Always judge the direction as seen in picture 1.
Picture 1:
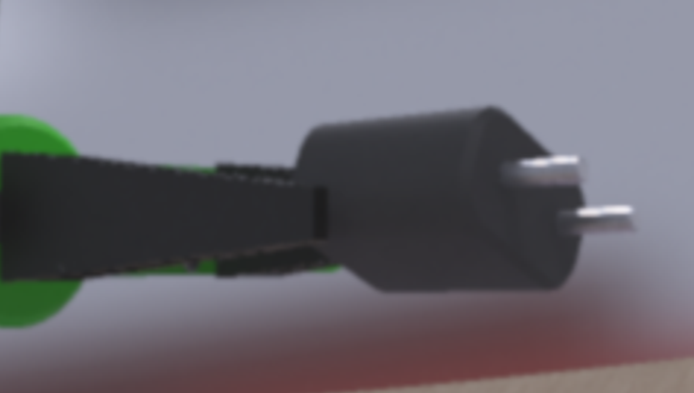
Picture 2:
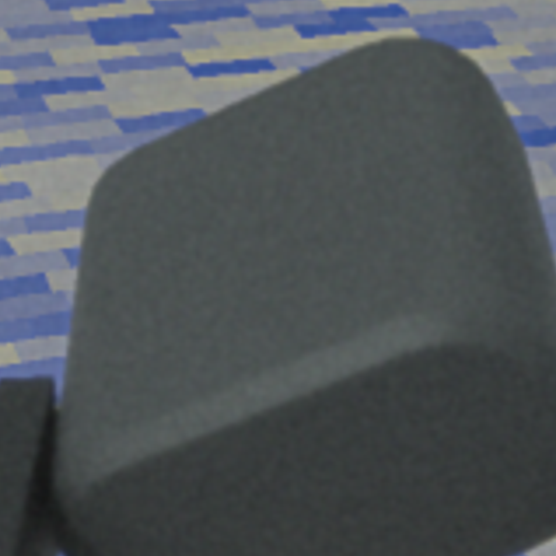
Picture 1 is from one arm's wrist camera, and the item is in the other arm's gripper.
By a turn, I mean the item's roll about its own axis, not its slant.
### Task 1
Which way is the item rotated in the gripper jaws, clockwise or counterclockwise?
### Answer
clockwise
